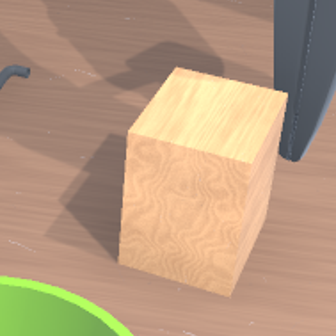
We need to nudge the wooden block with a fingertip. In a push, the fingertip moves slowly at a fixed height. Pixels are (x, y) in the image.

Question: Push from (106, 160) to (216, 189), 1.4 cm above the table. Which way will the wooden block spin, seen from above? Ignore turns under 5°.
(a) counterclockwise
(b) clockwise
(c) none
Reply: b
